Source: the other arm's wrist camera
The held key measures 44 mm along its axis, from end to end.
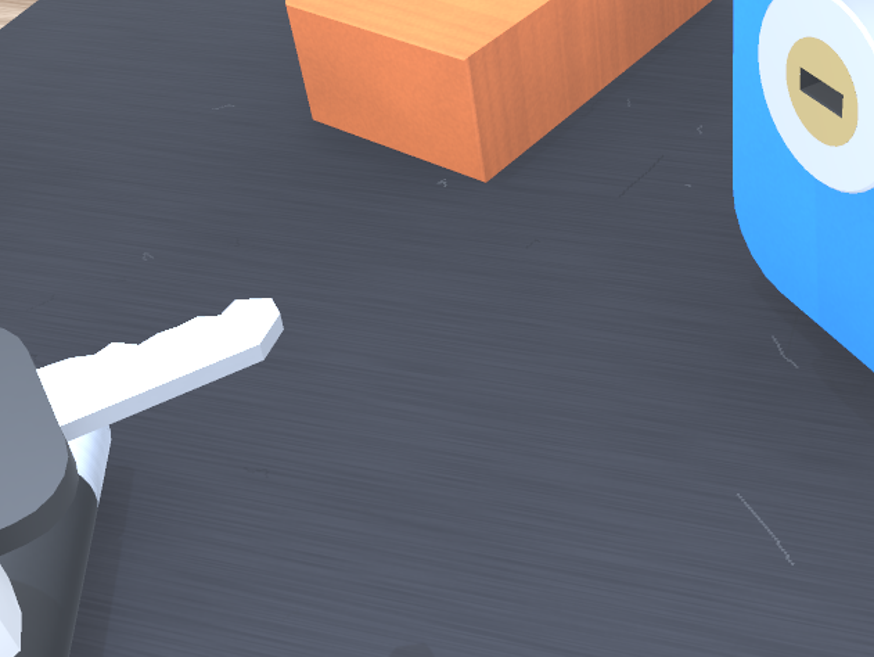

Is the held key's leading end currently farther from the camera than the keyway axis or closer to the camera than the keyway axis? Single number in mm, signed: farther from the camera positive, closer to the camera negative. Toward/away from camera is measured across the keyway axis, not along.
-0.6
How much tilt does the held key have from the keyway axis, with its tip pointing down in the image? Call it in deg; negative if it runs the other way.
0
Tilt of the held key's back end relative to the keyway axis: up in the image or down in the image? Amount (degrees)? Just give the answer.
0°
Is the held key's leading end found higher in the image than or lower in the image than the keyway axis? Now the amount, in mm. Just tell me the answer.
0.5 mm lower
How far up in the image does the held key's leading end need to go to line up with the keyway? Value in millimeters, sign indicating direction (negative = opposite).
0.5
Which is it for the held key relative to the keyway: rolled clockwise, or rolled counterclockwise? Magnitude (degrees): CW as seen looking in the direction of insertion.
12° clockwise
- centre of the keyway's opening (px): (821, 92)
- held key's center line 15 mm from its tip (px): (120, 377)
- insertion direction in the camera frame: [0.84, -0.37, 0.39]
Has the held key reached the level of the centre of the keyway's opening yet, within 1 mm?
no
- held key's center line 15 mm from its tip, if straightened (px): (119, 376)
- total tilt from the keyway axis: 0°
